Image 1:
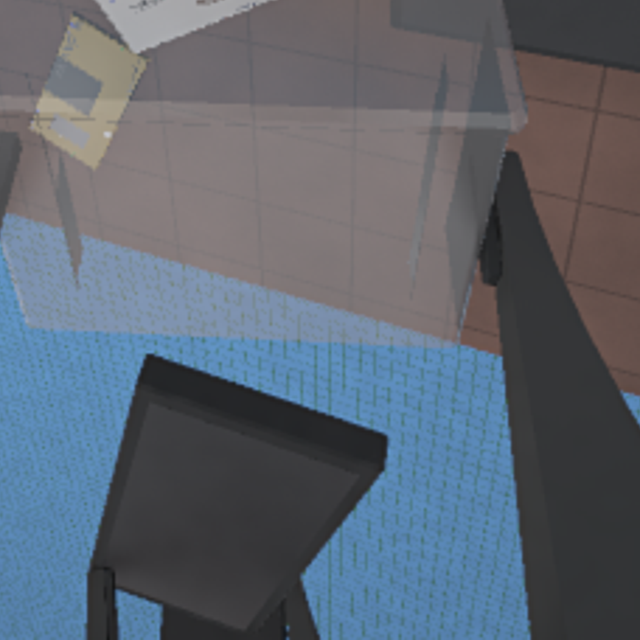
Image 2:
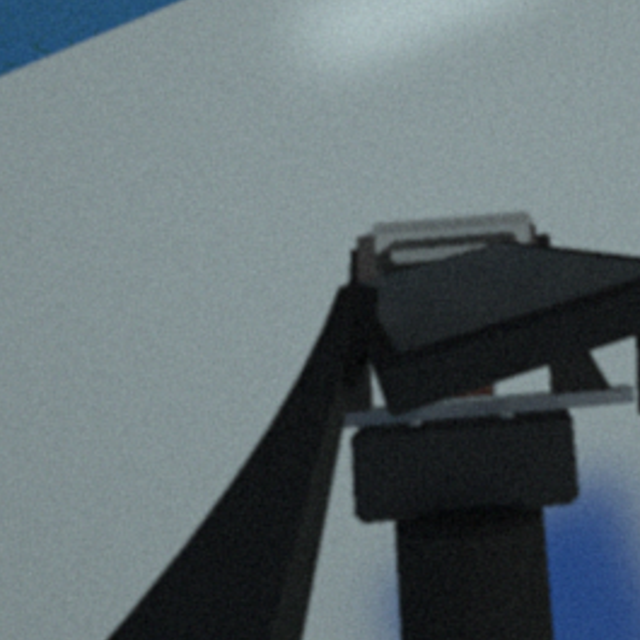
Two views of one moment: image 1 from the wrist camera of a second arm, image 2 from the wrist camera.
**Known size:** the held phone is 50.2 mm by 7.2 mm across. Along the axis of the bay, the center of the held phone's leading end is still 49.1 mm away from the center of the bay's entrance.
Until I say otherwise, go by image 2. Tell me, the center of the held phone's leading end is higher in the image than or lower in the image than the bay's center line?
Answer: Higher
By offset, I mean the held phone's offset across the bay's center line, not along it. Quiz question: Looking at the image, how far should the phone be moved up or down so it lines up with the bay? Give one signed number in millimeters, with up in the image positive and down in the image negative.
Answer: -1.6 mm
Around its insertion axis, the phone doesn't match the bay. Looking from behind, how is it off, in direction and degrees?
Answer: Counter-clockwise by 10°
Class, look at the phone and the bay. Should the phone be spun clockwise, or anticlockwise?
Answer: clockwise
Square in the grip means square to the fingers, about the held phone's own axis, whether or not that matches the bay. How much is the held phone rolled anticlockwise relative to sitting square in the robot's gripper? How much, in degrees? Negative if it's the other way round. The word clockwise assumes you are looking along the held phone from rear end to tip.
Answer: +18
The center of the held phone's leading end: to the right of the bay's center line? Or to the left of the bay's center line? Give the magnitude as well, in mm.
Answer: Left, 2.9 mm
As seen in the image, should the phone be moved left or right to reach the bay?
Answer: Right
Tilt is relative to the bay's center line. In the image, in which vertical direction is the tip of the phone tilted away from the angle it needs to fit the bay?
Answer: Down
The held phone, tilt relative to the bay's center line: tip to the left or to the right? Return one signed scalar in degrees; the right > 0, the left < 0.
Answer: -12
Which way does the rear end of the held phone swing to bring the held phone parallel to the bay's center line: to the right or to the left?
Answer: Left
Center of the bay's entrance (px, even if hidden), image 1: (243, 272)
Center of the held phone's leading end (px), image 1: (263, 409)
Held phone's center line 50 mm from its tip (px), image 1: (219, 499)
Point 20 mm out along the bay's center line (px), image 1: (246, 338)
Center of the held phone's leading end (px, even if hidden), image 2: (430, 273)
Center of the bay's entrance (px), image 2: (448, 259)
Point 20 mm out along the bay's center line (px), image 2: (445, 266)
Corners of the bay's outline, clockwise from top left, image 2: (374, 252), (519, 241), (521, 267), (376, 278)
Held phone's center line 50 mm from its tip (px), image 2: (459, 288)
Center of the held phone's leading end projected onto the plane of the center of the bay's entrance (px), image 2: (440, 255)
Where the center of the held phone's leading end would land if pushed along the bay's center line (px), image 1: (261, 263)
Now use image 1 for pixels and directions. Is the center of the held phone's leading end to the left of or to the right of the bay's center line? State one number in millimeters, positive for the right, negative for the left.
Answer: +2.9
